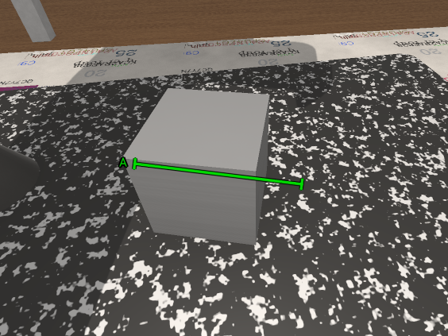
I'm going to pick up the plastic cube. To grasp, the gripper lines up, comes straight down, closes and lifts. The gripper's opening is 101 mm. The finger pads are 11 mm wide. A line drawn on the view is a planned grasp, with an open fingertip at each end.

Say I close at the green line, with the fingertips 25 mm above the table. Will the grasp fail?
No.
